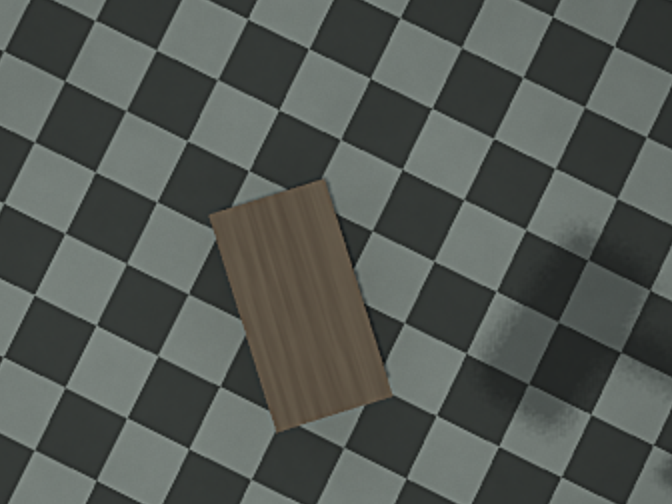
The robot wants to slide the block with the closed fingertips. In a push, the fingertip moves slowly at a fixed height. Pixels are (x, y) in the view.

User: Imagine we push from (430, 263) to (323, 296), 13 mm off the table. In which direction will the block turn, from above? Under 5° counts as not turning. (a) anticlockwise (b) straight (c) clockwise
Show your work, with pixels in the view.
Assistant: In the view, it goes mostly left.
The center of mass is at (298, 304).
The push's line passes through the center of mass.
Pushing left, through the center of mass, slides it with almost no turn.
Answer: b
